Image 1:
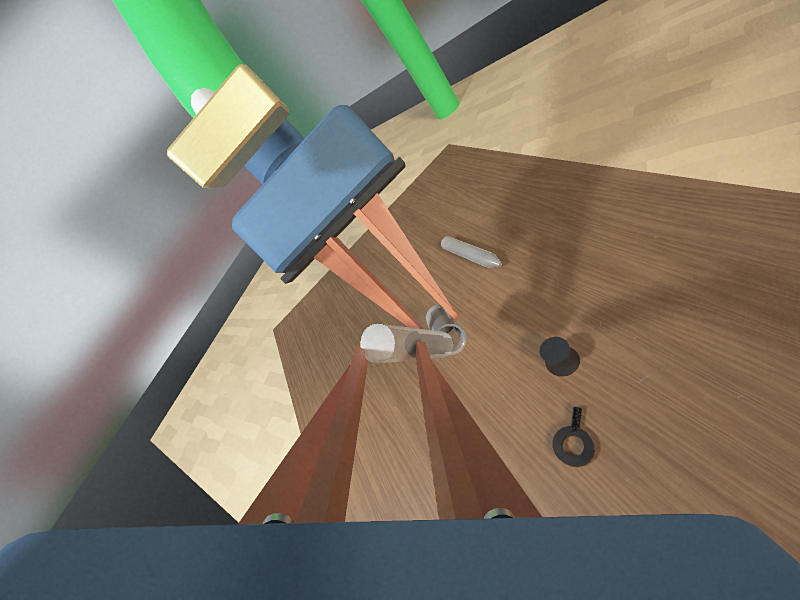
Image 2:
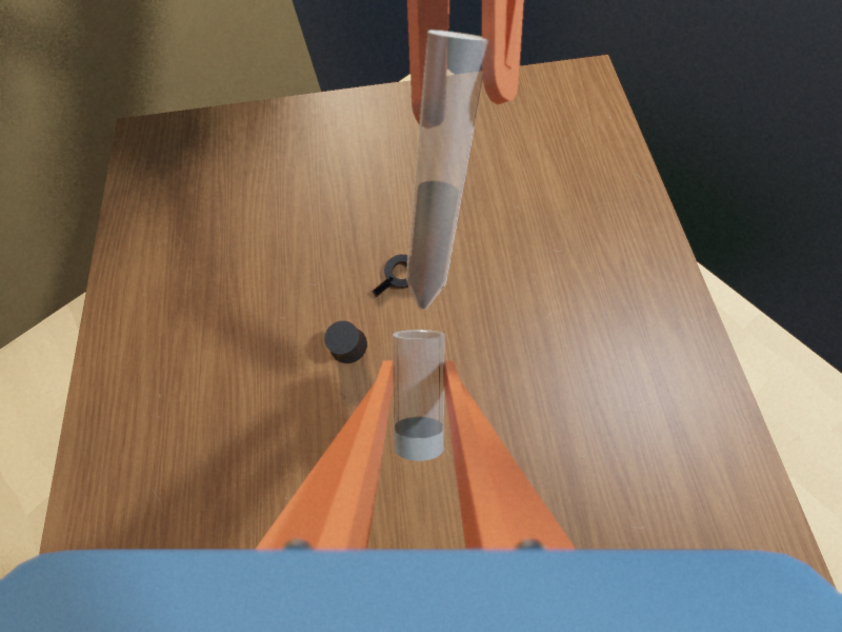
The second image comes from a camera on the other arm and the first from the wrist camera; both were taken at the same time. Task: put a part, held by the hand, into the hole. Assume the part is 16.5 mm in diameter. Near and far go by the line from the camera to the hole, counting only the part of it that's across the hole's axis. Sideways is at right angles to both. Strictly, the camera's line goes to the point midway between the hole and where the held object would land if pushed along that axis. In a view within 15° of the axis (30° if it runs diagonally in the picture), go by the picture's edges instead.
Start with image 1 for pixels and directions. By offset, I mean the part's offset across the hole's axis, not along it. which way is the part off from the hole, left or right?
left
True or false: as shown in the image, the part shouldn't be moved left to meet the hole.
True
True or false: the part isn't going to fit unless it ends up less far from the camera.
False
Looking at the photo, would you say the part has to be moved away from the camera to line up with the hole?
Yes
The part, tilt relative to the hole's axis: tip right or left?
right
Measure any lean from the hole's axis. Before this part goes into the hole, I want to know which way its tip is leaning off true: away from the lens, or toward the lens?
Away from the lens
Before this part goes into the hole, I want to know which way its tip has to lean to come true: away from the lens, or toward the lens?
Toward the lens
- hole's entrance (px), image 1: [449, 339]
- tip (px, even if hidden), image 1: [448, 344]
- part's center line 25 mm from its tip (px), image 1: [434, 344]
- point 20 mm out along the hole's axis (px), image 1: [454, 350]
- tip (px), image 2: [422, 307]
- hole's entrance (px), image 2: [418, 334]
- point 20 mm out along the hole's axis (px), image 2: [418, 289]
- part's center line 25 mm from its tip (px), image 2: [429, 258]
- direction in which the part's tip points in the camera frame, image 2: [-0.10, 0.75, 0.66]
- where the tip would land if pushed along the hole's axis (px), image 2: [422, 335]
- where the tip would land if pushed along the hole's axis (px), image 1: [445, 338]
